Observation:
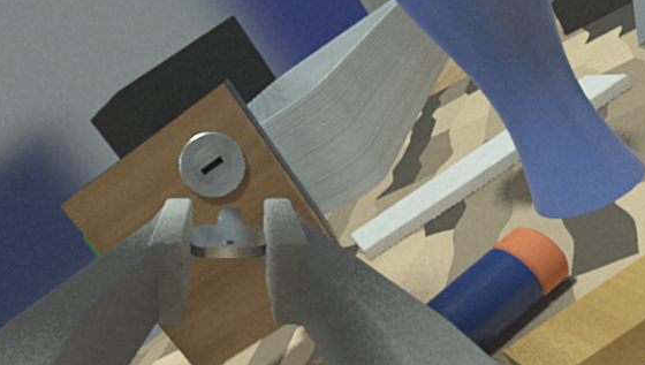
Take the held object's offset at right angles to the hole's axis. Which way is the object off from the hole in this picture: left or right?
right

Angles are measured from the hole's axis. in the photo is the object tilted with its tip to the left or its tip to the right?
left

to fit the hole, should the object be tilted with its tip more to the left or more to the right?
right

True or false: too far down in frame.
True

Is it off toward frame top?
No

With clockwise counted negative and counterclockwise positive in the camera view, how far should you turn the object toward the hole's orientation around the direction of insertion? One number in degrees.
+36°
